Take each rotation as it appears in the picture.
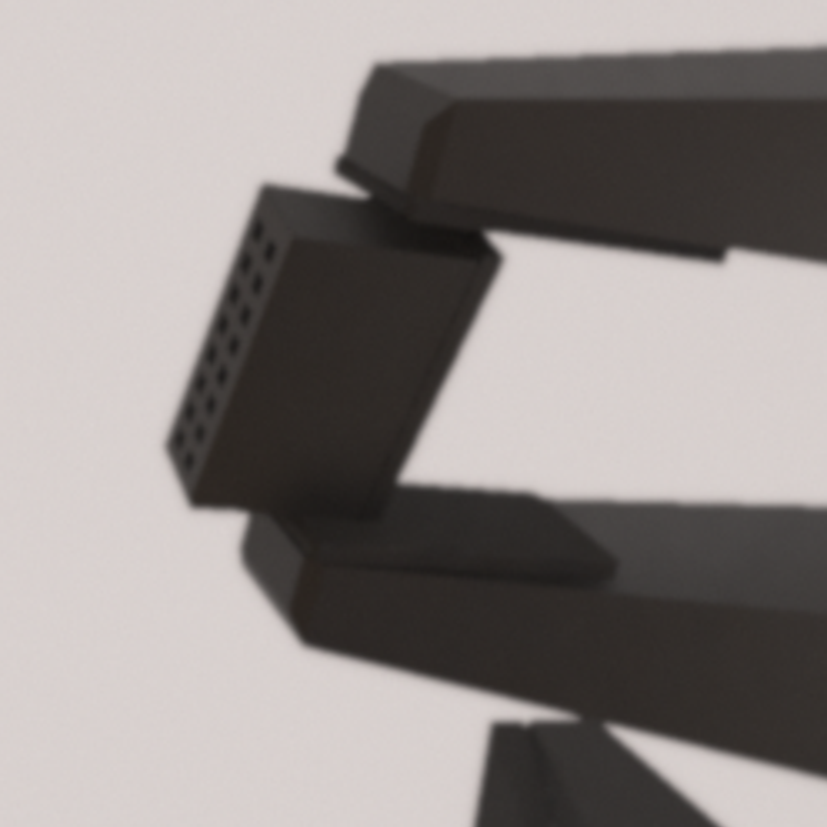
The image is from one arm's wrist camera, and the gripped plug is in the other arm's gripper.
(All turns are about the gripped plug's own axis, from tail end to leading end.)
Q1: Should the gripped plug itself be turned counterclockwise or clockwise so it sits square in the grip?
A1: counterclockwise
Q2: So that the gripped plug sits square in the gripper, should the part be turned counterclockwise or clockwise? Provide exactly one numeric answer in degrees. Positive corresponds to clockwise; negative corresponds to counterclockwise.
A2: -14
